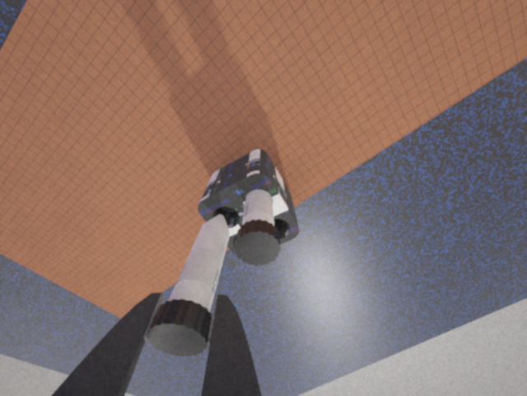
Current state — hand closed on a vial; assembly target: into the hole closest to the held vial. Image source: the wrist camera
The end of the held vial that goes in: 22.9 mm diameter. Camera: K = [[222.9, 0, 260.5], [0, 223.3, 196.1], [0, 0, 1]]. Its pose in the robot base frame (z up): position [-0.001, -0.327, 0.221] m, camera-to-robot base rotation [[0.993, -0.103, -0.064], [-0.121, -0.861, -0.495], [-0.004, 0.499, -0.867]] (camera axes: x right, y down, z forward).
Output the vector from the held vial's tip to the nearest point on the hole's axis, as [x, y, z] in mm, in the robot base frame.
[4.4, -2.2, 0.0]

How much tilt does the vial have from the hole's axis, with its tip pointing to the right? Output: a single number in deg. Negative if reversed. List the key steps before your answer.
Tip at (220, 217)
50 mm back along its center line: (205, 260)
If it were straight, that would be at (208, 260)
The difference has a component of 3.1 px to the left
At about 1.5 px/mm, that's 3.1 / 1.5 = 2.1 mm
Its back end leans asin(2.1 / 50) = 2° that way, so its tip points to the right
Answer: 2

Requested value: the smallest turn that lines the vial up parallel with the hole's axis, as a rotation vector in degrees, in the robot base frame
[0, 2, 0]
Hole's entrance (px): (226, 217)
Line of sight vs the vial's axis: 37°
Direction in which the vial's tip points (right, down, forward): [0.05, -0.50, 0.87]
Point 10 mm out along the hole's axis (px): (224, 224)
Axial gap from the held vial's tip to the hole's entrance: 1.4 mm
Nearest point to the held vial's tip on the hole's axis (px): (226, 218)
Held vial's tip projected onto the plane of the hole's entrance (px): (220, 216)
